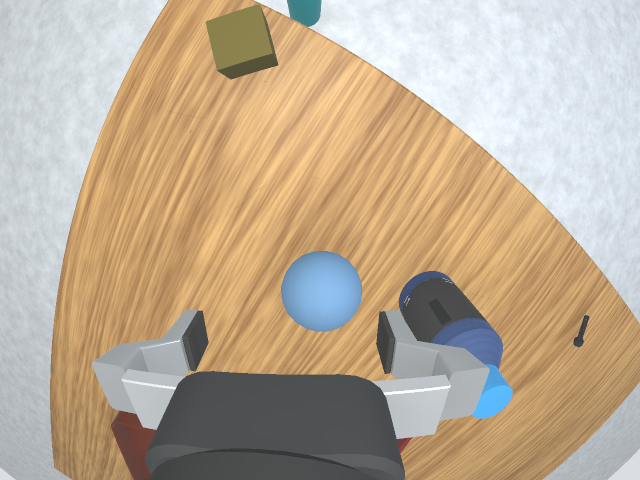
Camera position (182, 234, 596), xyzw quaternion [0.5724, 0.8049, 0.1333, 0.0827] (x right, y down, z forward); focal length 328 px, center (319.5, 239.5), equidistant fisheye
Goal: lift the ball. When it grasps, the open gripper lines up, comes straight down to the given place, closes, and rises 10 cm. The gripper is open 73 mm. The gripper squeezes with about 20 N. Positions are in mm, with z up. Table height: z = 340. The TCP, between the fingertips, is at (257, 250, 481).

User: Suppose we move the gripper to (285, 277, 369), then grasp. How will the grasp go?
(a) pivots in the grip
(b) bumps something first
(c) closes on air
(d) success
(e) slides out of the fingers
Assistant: d

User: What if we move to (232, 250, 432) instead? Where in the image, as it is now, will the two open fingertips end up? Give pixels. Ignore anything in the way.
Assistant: (242, 237) and (379, 237)

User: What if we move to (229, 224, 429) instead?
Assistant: (201, 217) and (336, 215)
